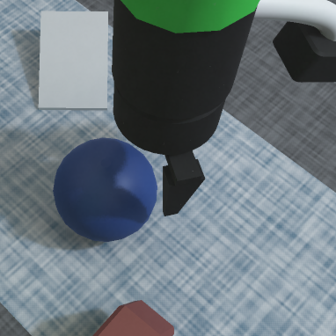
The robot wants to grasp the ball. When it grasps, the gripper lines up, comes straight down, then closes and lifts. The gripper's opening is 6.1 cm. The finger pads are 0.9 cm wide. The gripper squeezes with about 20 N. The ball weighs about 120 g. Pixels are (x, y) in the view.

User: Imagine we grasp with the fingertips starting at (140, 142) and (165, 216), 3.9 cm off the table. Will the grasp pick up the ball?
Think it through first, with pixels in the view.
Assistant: Way in: clear.
The fingers overlap it by 1.8 cm from their tips.
They only catch its edge, so the first finger pushes it aside.
Answer: No.
